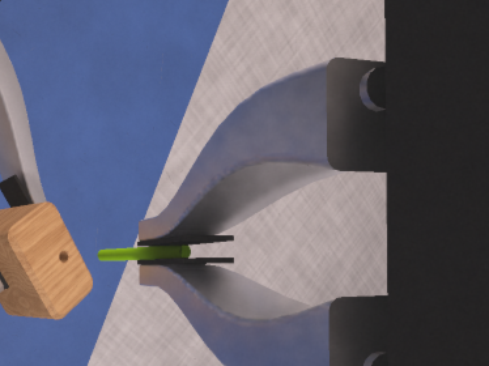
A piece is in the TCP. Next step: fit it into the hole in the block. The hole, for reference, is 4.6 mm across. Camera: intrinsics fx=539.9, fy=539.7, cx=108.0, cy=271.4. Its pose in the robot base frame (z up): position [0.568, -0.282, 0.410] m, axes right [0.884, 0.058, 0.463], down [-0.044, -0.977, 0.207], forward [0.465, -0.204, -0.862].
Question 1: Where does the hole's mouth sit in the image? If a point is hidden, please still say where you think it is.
(64, 256)
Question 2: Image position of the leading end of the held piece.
(102, 255)
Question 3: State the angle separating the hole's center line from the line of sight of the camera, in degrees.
39.2
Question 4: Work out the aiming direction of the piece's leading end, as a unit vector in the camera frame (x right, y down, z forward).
[-0.54, 0.00, 0.84]
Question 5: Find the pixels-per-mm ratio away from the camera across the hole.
2.0
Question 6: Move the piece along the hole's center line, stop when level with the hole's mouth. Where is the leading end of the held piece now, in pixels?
(68, 256)
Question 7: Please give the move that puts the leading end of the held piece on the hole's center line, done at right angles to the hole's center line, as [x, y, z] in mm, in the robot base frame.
[-1.8, 0.1, 0.5]
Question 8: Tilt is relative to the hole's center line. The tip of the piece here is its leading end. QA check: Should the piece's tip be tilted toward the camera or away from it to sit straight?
The tip should be tilted 11.2° toward the camera.
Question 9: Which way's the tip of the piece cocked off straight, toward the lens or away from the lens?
Away
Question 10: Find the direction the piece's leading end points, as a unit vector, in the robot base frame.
[-0.08, -0.20, -0.98]
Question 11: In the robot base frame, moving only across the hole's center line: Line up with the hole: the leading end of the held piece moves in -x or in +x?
-x
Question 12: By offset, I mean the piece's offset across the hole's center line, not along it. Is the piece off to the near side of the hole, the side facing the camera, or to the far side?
far
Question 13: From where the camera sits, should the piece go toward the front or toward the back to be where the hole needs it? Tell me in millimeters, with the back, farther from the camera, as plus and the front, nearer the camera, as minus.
-1.9 mm
